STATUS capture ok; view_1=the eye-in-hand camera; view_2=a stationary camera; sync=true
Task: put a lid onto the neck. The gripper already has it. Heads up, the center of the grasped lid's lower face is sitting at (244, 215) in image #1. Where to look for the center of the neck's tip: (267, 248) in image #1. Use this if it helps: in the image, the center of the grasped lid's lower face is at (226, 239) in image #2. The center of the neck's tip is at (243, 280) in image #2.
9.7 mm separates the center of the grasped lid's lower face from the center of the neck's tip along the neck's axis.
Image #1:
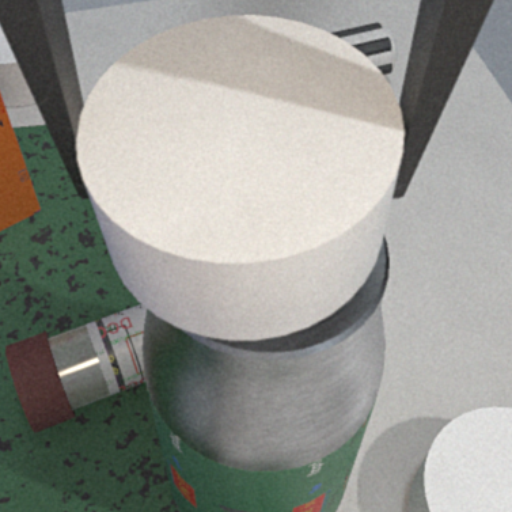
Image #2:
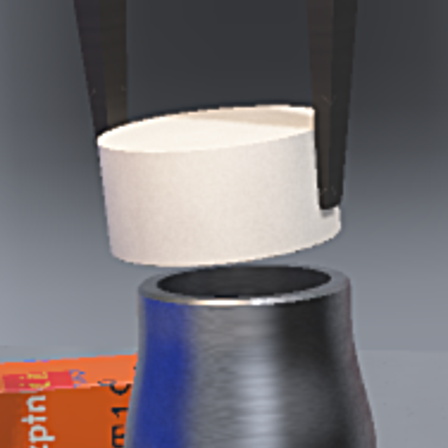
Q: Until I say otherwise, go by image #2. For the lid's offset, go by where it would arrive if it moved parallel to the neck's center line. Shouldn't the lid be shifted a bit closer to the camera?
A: Yes

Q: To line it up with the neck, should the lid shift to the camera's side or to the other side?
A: the camera's side

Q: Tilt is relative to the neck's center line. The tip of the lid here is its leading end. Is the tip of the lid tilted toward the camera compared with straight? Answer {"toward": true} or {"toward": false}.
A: {"toward": false}

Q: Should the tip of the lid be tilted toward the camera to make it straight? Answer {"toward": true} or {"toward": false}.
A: {"toward": true}

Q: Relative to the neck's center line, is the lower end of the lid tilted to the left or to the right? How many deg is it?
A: right, 4°

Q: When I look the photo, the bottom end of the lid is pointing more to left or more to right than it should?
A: right
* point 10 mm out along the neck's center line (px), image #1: (269, 218)
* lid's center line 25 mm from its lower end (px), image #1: (239, 132)
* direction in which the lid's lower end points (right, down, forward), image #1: [0.04, 0.55, 0.83]
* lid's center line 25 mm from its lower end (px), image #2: (214, 137)
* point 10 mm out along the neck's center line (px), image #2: (242, 239)
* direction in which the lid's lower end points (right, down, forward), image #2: [0.09, 0.97, 0.24]
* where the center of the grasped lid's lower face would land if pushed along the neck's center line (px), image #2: (227, 278)
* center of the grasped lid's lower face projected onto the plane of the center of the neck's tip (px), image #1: (244, 243)

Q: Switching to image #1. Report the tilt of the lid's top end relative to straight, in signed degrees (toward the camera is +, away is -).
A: +4°
